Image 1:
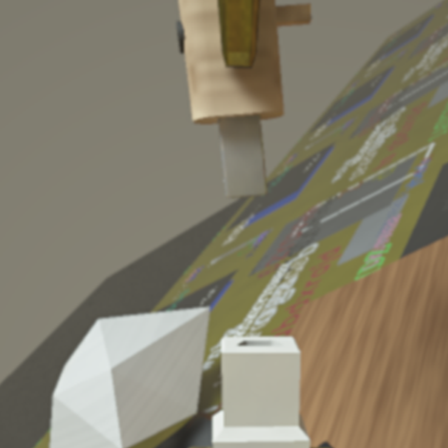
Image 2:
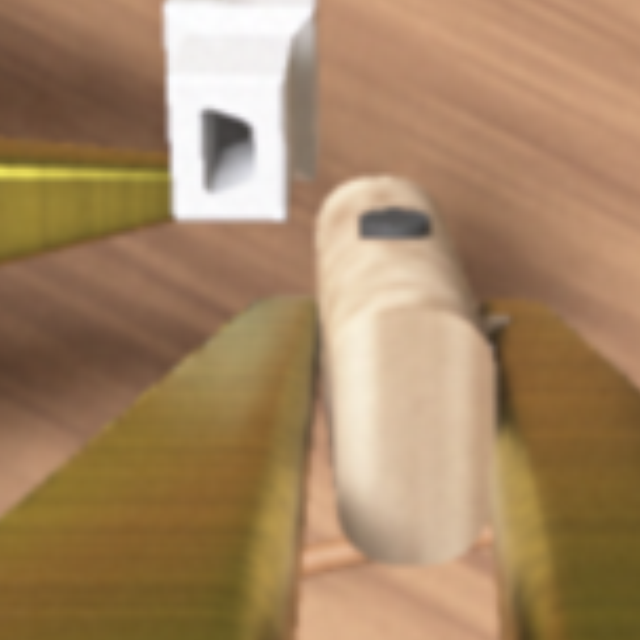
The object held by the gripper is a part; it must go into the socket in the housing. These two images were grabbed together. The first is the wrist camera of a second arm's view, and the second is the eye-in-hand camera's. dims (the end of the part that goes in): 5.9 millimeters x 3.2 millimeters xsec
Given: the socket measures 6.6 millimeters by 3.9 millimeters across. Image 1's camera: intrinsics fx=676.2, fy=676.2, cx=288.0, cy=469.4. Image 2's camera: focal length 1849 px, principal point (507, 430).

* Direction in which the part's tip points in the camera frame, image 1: [0.09, 0.94, 0.34]
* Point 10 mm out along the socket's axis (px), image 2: (215, 202)
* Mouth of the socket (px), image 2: (228, 151)
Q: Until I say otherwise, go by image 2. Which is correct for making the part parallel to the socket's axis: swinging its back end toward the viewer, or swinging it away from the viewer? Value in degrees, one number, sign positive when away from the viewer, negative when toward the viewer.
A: 6
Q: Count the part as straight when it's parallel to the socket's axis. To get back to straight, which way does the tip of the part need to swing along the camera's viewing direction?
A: Toward the camera
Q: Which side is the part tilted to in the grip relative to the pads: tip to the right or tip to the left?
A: Left
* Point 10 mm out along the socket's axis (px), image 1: (259, 269)
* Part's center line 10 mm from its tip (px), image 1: (238, 119)
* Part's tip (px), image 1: (246, 196)
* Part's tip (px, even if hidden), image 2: (370, 235)
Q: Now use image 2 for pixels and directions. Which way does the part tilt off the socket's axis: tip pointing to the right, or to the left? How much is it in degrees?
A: Left, 3°
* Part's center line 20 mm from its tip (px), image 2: (394, 345)
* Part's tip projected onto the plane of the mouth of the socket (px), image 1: (247, 327)
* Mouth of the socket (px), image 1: (259, 342)
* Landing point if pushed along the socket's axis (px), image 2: (374, 135)
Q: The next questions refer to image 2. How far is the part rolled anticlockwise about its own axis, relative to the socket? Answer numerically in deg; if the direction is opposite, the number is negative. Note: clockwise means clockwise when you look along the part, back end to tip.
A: 0
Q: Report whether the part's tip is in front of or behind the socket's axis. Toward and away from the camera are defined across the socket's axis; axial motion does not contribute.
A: In front
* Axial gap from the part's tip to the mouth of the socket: 19 mm
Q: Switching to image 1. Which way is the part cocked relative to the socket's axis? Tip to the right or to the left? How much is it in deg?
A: Right, 6°
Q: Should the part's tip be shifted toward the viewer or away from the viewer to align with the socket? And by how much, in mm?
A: Toward, 10 mm
